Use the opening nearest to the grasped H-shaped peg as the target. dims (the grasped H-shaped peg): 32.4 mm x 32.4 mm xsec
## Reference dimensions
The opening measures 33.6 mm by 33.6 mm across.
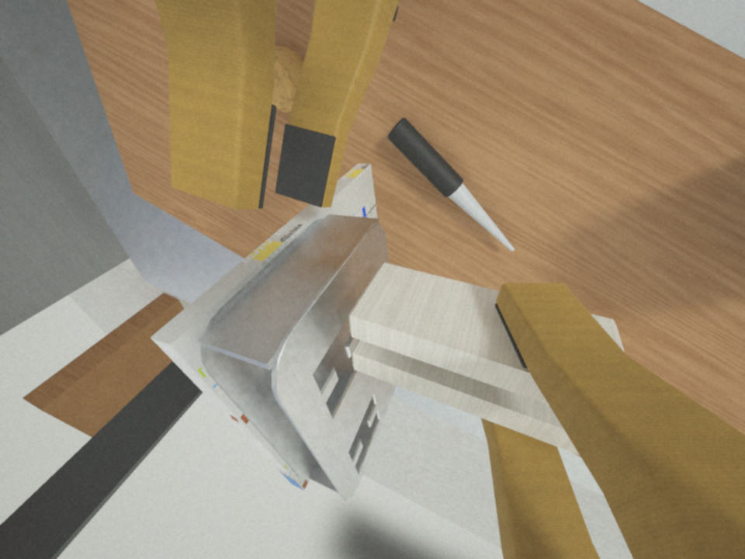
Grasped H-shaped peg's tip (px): (366, 314)
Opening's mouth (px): (343, 363)
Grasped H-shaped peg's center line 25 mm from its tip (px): (425, 333)
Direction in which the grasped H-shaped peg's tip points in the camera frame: [-0.92, -0.25, 0.30]
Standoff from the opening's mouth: 9.1 mm
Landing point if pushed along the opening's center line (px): (347, 310)
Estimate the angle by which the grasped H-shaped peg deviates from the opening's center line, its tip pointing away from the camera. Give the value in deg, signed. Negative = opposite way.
-5
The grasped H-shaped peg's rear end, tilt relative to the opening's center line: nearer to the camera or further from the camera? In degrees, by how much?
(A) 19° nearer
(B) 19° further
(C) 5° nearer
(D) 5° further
D
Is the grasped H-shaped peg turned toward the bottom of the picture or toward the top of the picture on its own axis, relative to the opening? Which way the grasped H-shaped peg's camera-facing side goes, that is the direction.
Up
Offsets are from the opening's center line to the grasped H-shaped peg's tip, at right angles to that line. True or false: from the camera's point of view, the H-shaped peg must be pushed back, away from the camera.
True
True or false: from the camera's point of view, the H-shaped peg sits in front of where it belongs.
True
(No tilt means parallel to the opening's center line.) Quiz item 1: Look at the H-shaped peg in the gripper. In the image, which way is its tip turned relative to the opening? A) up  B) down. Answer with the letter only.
A
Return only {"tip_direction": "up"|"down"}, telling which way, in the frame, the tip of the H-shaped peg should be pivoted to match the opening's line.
{"tip_direction": "down"}
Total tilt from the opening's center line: 7°
